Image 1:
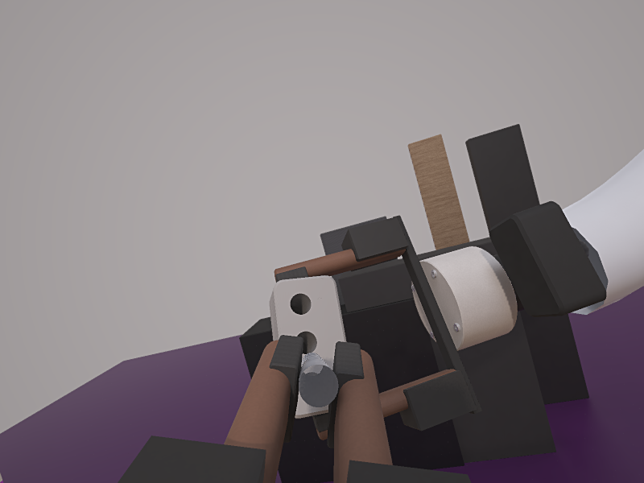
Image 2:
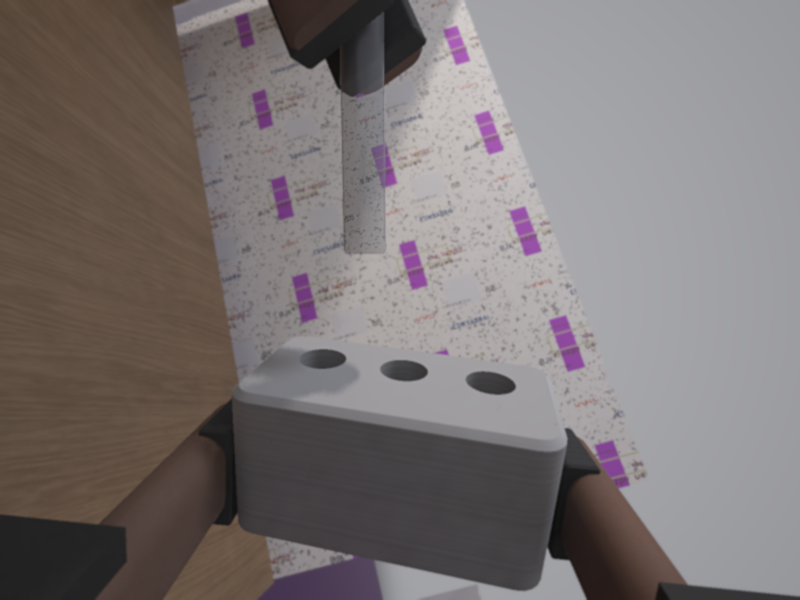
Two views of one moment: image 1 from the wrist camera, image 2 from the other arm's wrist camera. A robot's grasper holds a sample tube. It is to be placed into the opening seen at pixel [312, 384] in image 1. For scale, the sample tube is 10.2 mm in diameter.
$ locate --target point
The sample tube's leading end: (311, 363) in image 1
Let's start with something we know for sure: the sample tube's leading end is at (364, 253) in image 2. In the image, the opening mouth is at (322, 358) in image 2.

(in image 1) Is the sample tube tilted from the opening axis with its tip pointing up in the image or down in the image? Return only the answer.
Up
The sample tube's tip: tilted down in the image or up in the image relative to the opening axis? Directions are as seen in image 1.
Up
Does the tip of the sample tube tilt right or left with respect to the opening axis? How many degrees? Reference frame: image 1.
9° right
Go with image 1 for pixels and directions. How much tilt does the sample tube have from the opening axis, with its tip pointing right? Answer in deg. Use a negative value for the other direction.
9
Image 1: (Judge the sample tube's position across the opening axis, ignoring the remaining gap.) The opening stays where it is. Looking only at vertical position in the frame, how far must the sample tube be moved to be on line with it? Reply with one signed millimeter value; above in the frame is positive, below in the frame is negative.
-8.3 mm
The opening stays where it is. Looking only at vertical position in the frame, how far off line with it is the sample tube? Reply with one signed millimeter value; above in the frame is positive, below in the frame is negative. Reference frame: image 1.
+8.3 mm
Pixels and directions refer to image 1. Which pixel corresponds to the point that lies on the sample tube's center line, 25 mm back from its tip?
(313, 368)
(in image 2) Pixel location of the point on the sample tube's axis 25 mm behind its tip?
(363, 148)
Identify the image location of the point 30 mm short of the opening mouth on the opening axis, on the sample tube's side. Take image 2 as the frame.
(324, 242)
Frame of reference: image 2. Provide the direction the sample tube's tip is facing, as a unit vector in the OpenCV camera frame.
[0.01, 1.00, 0.10]
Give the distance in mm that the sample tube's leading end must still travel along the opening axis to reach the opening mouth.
27.5 mm
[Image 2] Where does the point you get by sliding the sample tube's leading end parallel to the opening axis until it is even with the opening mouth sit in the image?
(360, 357)
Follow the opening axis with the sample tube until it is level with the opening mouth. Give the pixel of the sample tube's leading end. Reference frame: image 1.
(302, 367)
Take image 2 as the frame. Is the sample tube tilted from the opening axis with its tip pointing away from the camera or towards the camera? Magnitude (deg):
11° towards
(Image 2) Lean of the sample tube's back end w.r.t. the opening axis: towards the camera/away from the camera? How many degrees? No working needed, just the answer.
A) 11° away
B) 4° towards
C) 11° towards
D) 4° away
A
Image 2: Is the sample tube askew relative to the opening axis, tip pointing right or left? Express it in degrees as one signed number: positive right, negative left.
3
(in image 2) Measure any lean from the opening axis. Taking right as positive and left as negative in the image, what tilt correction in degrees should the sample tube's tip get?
-3°
